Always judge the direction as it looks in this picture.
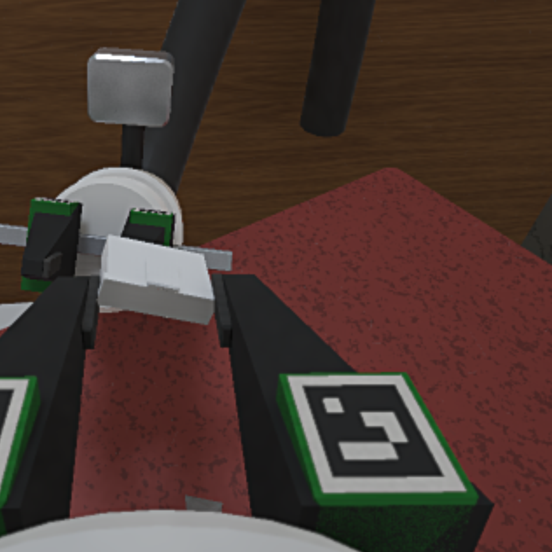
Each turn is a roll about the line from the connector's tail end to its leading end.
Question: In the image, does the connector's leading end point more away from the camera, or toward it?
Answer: Away
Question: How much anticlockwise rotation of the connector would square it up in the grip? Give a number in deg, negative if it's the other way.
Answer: 18
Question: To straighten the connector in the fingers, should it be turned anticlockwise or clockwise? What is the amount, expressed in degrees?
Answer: Anticlockwise, 18°
